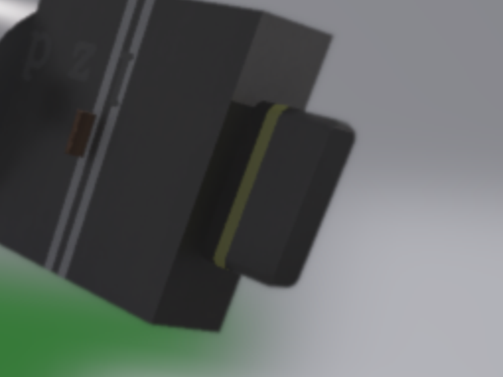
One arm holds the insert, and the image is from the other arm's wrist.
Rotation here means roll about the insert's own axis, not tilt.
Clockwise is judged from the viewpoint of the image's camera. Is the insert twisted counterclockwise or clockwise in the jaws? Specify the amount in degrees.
5 degrees counterclockwise

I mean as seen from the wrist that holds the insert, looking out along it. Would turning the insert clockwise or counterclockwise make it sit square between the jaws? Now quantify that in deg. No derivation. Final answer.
5 degrees counterclockwise

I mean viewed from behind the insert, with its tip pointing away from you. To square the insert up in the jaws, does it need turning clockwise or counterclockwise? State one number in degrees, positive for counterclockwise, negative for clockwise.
5

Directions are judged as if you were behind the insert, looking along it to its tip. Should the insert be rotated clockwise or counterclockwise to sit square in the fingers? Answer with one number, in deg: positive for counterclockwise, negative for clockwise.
5
